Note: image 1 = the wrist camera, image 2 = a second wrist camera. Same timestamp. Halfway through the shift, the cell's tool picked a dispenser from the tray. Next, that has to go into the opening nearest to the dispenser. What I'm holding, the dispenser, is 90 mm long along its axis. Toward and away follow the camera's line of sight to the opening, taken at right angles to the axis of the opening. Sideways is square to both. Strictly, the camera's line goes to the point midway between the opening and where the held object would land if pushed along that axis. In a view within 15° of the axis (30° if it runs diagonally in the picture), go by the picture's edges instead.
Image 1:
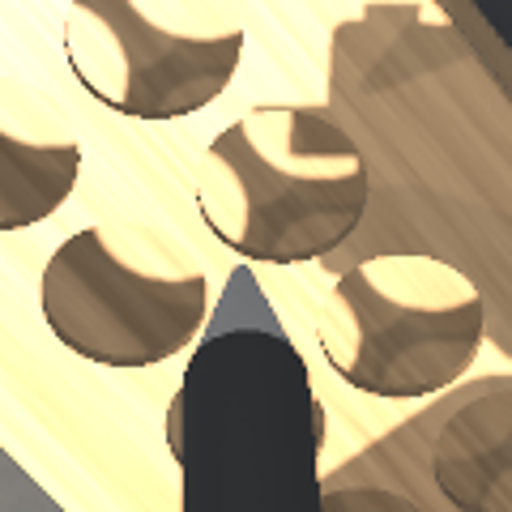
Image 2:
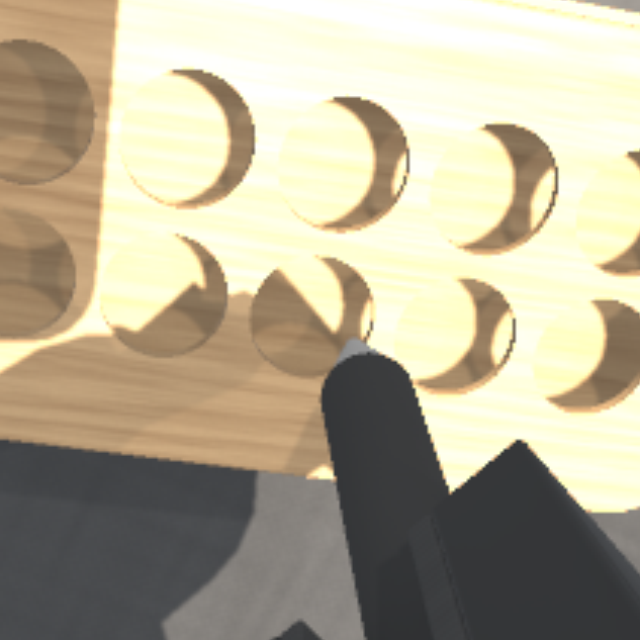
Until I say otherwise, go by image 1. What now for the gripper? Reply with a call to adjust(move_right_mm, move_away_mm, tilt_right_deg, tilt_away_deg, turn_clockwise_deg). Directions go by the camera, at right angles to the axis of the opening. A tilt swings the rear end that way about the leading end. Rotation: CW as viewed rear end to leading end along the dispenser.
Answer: adjust(3.6, 0.0, -2, -3, 0)

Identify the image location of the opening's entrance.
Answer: (281, 188)

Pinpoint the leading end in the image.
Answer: (241, 273)

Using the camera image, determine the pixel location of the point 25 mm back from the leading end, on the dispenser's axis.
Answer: (248, 449)

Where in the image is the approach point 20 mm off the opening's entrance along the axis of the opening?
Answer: (282, 293)

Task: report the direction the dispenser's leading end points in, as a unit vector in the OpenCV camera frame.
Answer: [-0.04, -0.49, 0.87]

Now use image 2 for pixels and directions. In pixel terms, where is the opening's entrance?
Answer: (312, 317)

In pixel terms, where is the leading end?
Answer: (353, 345)

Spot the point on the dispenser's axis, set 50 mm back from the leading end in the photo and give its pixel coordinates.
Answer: (405, 540)

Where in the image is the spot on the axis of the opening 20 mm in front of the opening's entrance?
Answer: (335, 376)

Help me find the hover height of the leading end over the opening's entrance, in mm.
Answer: 16 mm

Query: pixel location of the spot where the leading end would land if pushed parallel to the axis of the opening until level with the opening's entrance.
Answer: (333, 299)

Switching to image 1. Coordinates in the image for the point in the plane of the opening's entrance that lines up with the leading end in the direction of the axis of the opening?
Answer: (244, 188)
